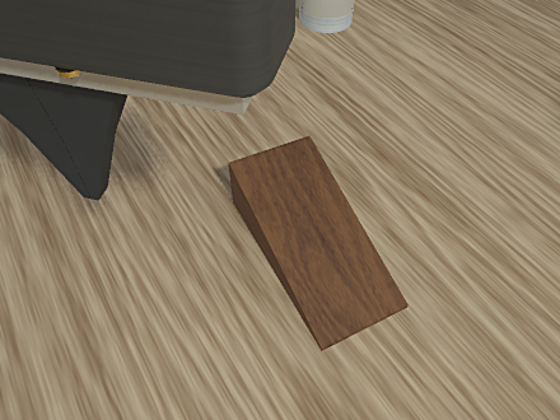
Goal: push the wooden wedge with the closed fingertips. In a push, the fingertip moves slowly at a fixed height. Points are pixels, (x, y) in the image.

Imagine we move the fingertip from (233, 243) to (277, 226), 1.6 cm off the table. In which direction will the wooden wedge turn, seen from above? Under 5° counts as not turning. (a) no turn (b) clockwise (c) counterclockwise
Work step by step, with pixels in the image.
In the image, it goes mostly right.
The center of mass is at (300, 219).
The push's line passes through the center of mass.
Pushing right, through the center of mass, slides it with almost no turn.
Answer: a
